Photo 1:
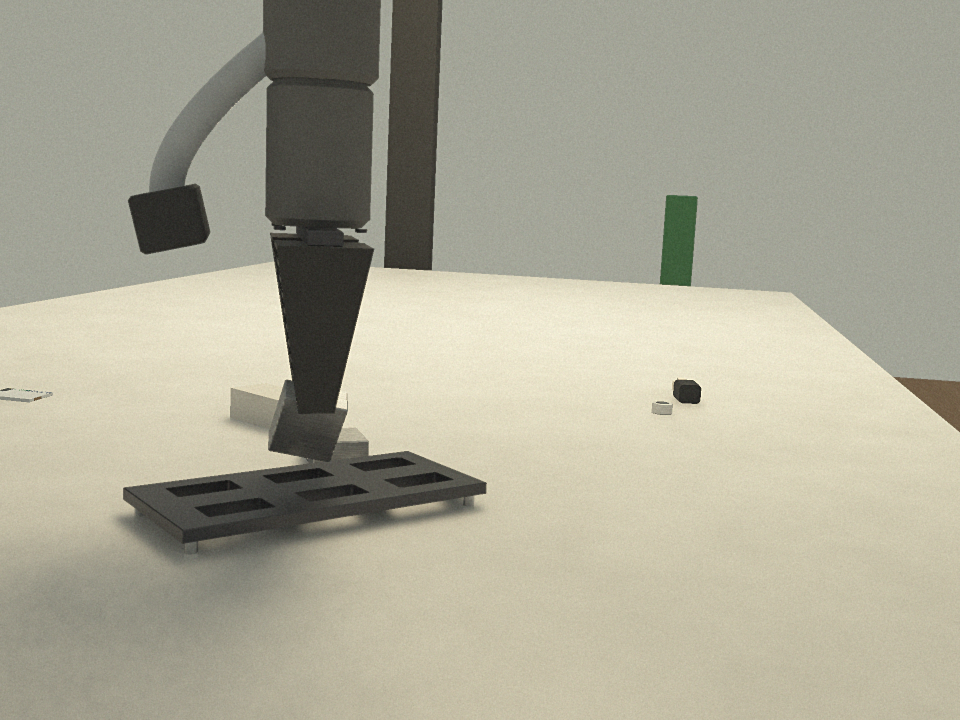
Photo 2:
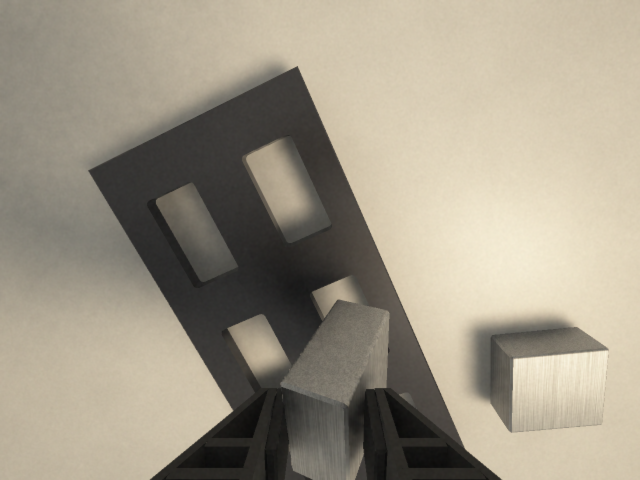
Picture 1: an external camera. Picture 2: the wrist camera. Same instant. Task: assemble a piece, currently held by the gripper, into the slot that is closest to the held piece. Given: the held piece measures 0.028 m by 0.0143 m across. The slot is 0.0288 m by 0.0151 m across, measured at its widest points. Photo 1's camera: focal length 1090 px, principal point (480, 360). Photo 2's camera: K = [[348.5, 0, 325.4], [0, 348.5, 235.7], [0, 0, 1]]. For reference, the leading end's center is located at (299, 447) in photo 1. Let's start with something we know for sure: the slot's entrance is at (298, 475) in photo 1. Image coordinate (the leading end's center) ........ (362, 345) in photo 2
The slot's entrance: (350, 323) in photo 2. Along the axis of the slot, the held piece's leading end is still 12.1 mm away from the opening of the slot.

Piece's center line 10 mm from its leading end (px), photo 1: (304, 430)
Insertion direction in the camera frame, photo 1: [-0.05, 0.99, 0.16]
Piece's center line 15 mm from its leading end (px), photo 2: (342, 386)
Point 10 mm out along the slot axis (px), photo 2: (353, 340)
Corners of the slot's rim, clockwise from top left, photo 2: (308, 293), (354, 273), (390, 352), (346, 370)
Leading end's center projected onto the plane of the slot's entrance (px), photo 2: (358, 323)
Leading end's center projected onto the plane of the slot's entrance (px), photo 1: (298, 474)
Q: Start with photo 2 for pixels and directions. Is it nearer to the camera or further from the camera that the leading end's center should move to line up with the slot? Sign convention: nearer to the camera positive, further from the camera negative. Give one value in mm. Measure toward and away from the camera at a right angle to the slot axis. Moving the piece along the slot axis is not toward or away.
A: 1
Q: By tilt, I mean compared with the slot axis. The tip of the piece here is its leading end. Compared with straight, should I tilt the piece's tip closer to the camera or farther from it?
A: Farther from the camera.
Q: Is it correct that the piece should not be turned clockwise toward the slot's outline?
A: Yes
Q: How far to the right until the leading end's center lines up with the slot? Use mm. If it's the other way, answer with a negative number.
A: -2
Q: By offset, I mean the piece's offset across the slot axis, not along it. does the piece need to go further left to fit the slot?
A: yes
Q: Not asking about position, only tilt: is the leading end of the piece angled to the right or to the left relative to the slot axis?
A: Right
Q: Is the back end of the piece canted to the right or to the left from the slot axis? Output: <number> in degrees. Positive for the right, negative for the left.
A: -26.1
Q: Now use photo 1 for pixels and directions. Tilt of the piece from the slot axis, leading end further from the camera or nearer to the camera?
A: Further
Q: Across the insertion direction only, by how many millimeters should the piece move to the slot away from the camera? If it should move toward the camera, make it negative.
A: -2 mm
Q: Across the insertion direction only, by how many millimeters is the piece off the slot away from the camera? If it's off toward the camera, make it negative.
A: +2 mm
